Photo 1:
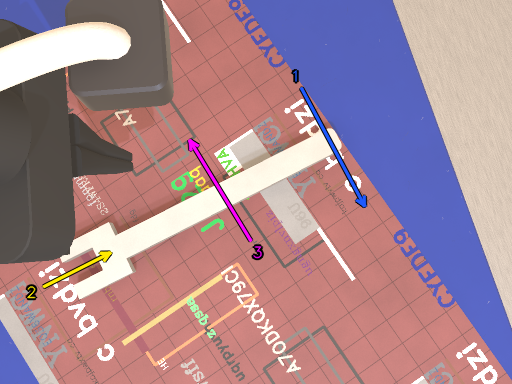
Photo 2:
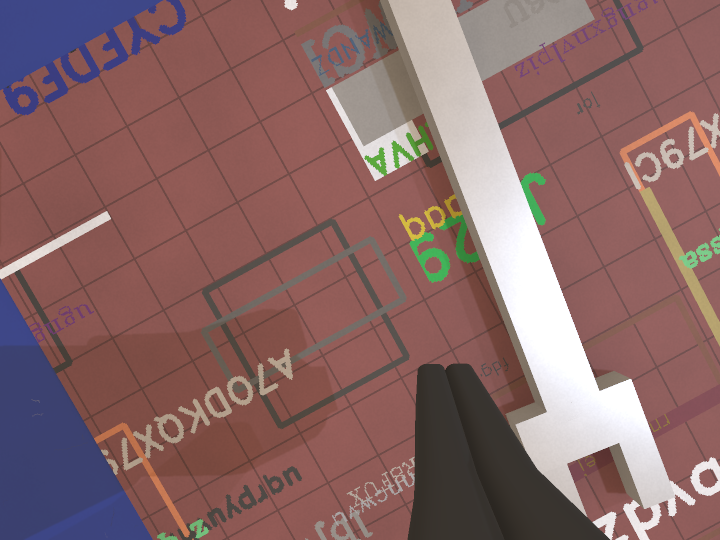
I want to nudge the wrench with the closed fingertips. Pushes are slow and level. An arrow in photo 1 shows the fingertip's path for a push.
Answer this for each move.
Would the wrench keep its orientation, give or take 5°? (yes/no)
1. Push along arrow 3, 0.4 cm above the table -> no
